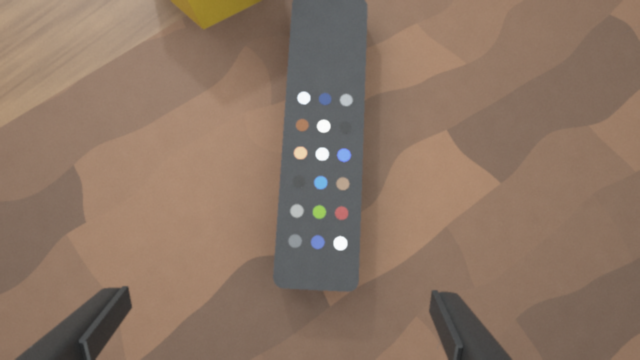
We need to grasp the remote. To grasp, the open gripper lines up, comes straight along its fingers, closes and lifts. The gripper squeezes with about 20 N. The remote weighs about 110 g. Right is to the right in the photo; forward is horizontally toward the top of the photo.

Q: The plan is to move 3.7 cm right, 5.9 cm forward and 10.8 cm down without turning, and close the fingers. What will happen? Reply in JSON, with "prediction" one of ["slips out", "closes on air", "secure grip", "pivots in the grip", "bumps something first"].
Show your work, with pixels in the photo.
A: Open fingertips: (295, 165) and (436, 167)
Their height above the table: 0.8 cm
Way in: a finger hits the remote at (293, 177).
Answer: {"prediction": "bumps something first"}
